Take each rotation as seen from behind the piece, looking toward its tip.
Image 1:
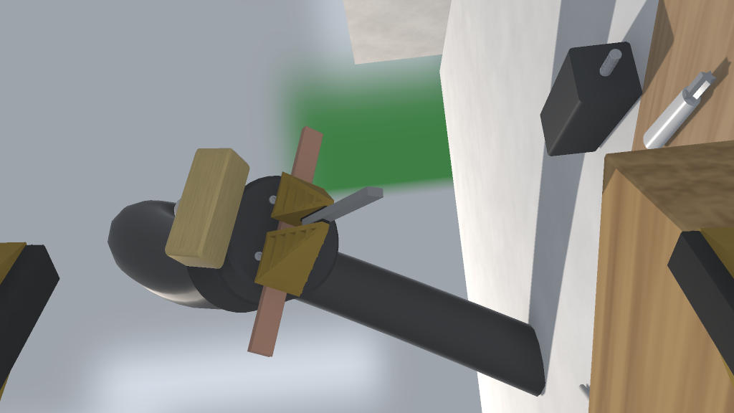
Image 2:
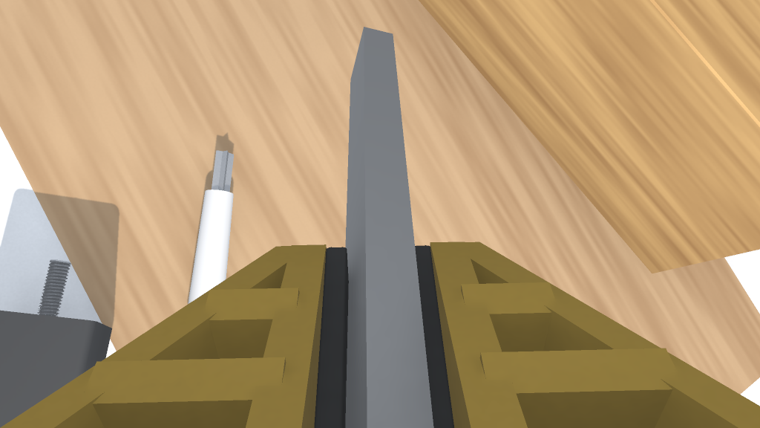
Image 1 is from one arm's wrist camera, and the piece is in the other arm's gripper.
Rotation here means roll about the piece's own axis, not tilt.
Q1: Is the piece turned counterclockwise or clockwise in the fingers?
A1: Clockwise
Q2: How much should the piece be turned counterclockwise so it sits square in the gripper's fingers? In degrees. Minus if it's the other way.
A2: 15
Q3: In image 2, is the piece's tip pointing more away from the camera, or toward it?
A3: Away
